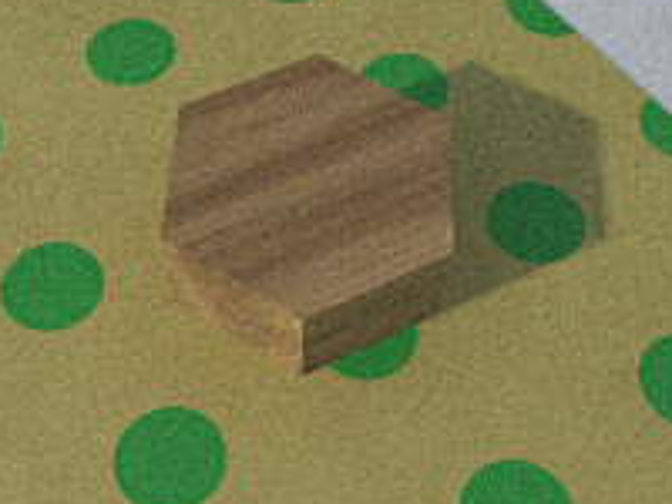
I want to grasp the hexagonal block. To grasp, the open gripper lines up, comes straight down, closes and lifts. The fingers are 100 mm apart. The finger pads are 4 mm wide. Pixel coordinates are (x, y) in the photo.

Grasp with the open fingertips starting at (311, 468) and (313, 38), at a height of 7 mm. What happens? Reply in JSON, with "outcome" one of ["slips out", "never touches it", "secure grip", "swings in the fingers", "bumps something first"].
{"outcome": "secure grip"}
